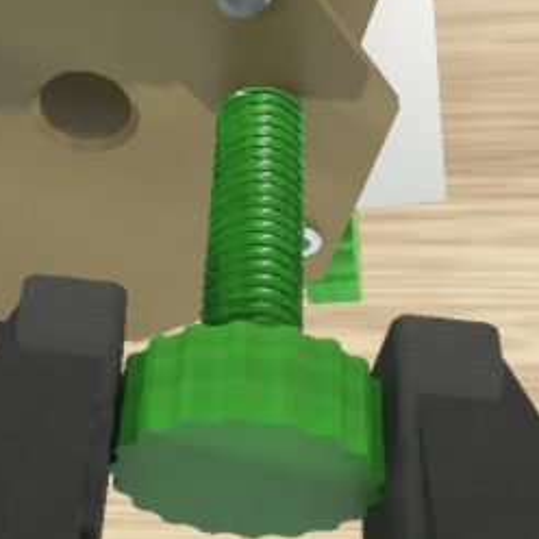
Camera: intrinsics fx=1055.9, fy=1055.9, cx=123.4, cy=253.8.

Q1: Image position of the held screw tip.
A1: x=260, y=116
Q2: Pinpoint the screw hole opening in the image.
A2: x=83, y=113
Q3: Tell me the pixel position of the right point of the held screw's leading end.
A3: x=303, y=120
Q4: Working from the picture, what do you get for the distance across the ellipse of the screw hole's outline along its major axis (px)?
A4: 94
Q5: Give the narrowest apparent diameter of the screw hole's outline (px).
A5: 67
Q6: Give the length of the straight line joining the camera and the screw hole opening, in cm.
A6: 12.4 cm
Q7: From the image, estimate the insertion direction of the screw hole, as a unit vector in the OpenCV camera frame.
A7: [0.11, -0.78, 0.62]
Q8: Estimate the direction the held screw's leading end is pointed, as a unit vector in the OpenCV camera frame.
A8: [0.11, -0.80, 0.59]
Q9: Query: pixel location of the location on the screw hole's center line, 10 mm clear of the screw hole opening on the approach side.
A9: x=72, y=176
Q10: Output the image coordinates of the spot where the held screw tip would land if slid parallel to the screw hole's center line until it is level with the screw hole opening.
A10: x=261, y=106
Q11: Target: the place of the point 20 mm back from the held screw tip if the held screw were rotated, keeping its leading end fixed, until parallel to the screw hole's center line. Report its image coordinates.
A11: x=255, y=255
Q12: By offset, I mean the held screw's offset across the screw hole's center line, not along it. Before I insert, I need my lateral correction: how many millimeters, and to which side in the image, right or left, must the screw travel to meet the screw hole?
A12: 20 mm, left
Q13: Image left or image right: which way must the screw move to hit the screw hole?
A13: Image left
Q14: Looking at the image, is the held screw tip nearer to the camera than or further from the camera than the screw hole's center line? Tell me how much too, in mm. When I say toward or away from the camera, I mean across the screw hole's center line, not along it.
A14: 4 mm nearer
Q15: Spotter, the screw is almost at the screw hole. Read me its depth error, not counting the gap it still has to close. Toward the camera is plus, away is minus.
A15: +4 mm
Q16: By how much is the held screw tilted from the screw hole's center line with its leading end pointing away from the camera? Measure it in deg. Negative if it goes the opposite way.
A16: -2
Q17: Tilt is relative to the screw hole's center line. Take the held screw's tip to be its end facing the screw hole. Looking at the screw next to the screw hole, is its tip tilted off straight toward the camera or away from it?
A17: Its tip is tilted off toward the camera.
